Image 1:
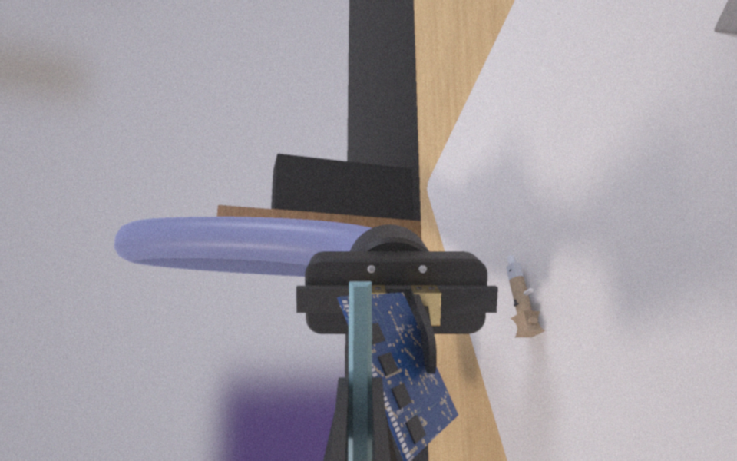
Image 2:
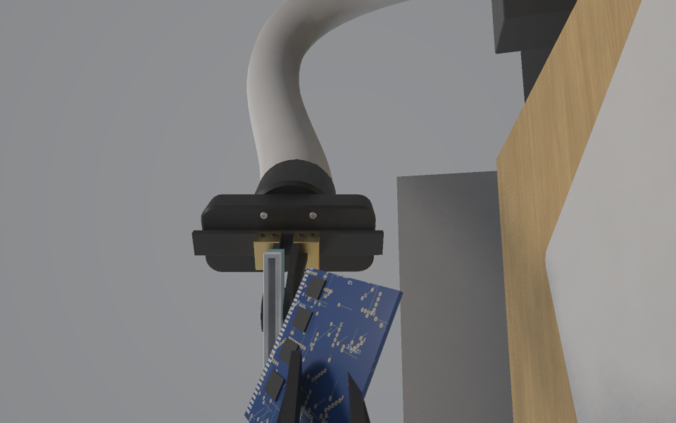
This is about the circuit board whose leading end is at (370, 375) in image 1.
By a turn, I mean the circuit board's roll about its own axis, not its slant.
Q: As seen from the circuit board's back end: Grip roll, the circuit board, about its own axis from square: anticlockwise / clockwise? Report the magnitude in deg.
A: 26 degrees clockwise
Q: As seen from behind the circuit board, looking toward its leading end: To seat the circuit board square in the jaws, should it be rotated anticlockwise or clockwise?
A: anticlockwise
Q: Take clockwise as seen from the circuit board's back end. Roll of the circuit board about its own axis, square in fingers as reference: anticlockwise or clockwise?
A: clockwise
